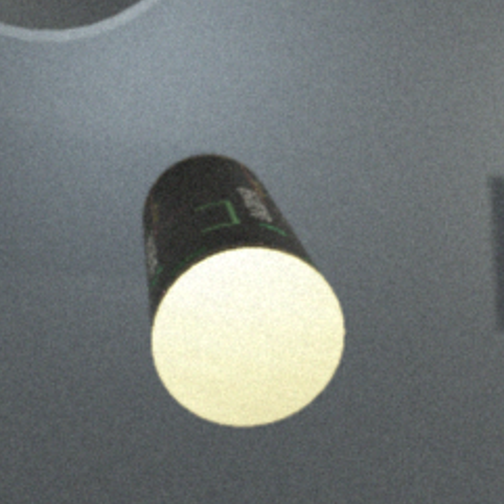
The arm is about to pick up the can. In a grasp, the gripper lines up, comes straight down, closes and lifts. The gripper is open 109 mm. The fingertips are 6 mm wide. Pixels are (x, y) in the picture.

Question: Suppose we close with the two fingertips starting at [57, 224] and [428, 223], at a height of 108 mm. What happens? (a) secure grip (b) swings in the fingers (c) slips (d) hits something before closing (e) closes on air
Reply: c
